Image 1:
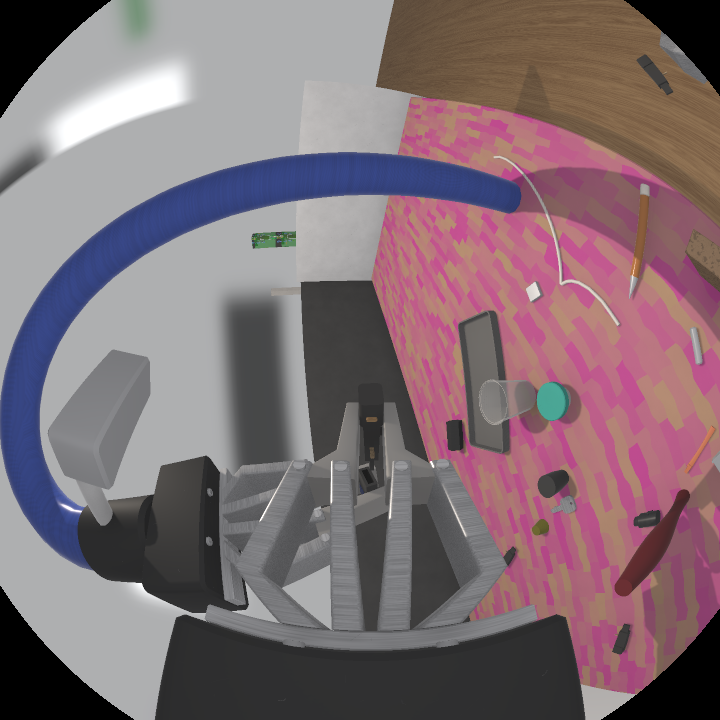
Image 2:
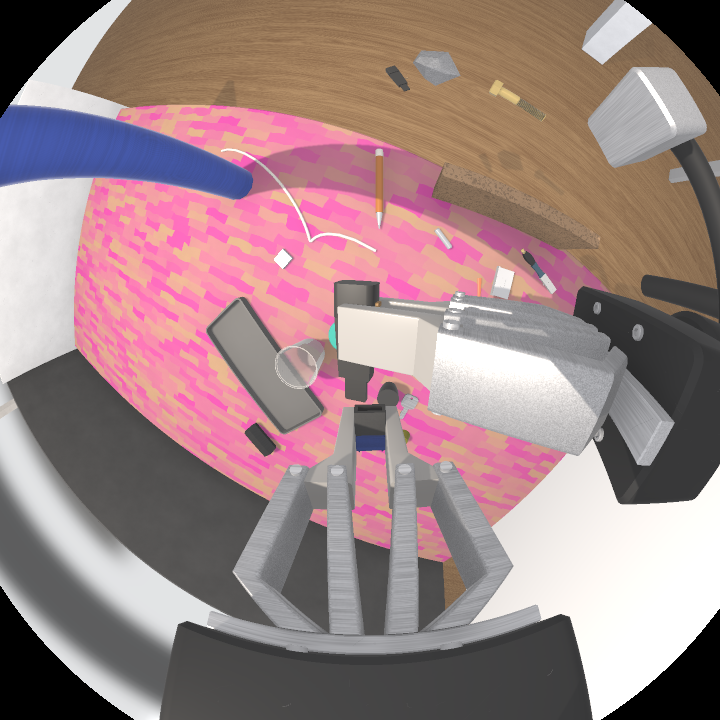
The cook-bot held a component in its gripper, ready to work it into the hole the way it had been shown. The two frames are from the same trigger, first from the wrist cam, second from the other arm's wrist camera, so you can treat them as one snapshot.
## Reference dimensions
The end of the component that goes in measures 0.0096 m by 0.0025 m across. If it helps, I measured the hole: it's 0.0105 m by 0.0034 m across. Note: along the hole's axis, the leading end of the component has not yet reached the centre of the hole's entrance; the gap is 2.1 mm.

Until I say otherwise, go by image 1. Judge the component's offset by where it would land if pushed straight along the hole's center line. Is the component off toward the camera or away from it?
away

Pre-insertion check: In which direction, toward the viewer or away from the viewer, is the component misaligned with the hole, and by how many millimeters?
Away from the viewer, 7.1 mm

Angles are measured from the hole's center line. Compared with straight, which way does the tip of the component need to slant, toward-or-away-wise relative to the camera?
Toward the camera

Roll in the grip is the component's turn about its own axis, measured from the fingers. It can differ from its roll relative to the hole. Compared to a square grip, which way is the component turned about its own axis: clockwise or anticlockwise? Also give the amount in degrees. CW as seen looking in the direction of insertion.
anticlockwise, 2.8°

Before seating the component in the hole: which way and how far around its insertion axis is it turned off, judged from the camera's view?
clockwise 18.7°

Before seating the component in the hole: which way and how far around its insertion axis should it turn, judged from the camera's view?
counterclockwise 18.7°
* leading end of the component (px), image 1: [371, 464]
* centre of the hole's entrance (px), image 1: [367, 476]
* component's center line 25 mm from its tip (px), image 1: [371, 434]
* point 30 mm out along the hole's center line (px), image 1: [366, 439]
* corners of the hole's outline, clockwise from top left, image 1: [361, 470], [367, 468], [374, 482], [368, 484]
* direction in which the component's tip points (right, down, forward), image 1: [0.01, 0.88, 0.48]
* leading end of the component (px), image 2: [356, 399]
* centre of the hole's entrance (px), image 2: [369, 408]
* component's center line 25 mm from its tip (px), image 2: [356, 347]
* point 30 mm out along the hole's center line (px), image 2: [368, 344]
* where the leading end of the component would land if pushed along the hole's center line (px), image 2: [356, 403]
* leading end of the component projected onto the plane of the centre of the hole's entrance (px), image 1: [371, 466]

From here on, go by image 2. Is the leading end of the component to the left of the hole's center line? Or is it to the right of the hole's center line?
left
